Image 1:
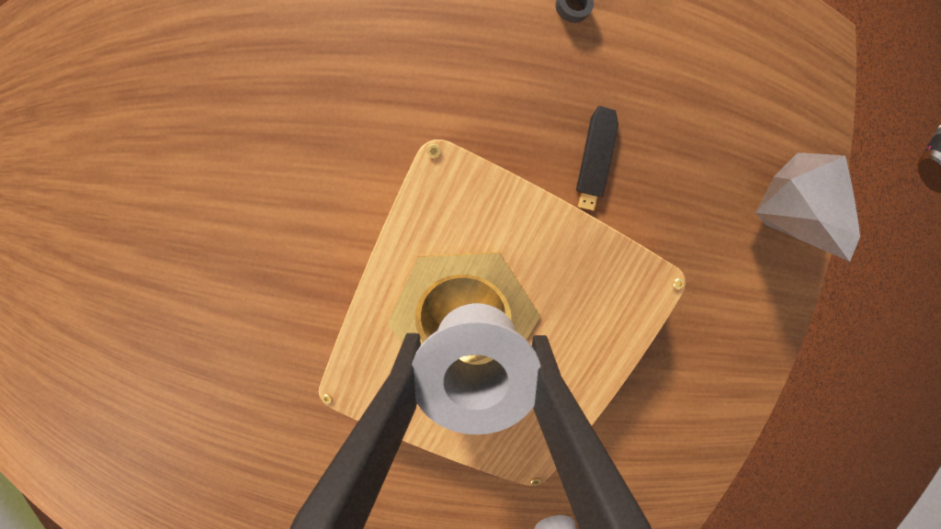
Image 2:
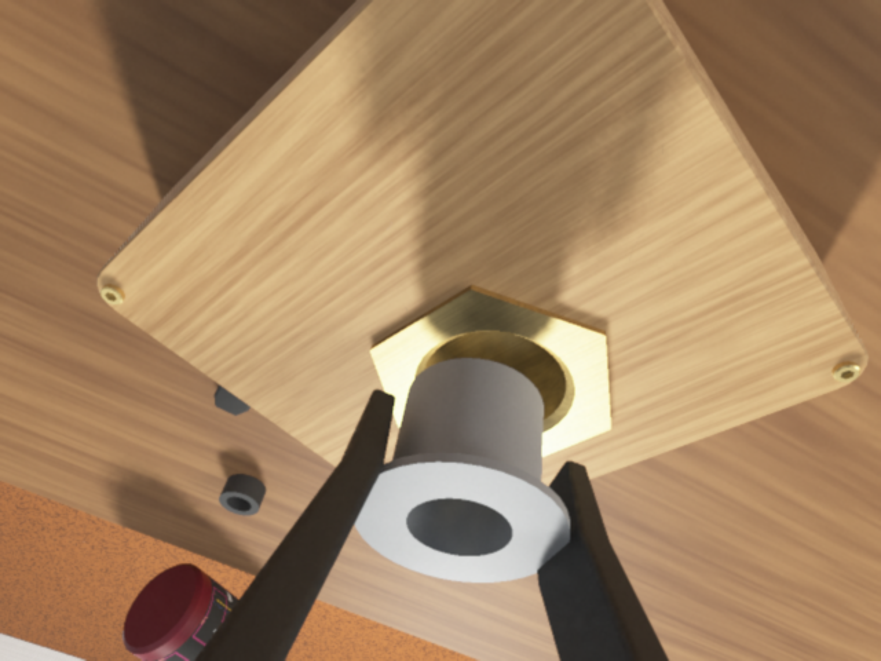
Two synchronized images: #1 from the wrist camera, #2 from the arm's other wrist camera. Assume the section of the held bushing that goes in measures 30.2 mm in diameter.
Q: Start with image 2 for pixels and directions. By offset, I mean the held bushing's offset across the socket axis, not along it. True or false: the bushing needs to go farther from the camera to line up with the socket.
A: True
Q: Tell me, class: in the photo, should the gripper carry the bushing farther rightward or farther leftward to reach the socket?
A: It should carry it farther rightward.
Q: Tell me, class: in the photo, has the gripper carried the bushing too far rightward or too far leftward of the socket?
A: It has carried it too far leftward.
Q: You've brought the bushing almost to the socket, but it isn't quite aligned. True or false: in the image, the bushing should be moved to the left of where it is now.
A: False
